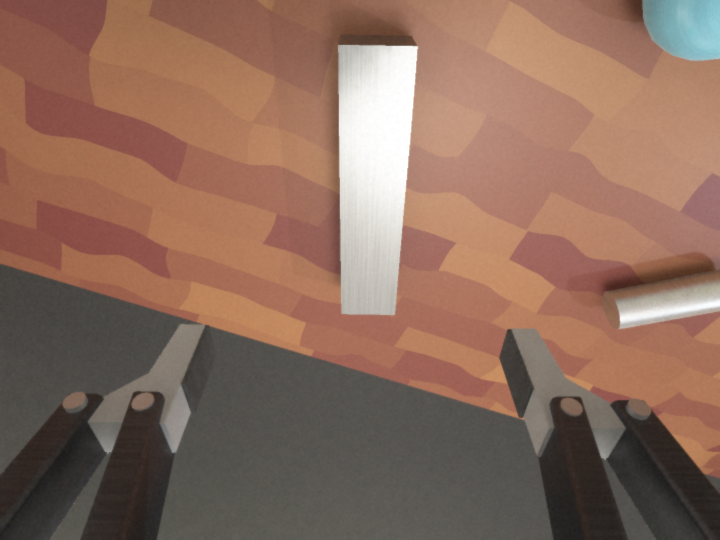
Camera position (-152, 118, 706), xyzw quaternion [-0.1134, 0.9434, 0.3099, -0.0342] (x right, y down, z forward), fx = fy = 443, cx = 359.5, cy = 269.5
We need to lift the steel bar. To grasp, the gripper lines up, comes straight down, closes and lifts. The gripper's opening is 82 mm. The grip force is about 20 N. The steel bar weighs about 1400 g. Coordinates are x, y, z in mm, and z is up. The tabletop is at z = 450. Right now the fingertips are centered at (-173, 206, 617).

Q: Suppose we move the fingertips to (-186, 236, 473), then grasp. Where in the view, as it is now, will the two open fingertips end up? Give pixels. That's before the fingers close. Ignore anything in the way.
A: (300, 202) and (439, 204)

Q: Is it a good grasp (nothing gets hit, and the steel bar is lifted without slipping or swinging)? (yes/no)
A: yes

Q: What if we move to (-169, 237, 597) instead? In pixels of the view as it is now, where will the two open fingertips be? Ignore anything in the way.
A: (215, 358) and (443, 361)

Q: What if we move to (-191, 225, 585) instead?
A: (284, 322) and (504, 324)

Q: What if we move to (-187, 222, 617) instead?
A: (257, 384) and (522, 387)

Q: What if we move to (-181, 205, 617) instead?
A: (244, 341) and (533, 345)
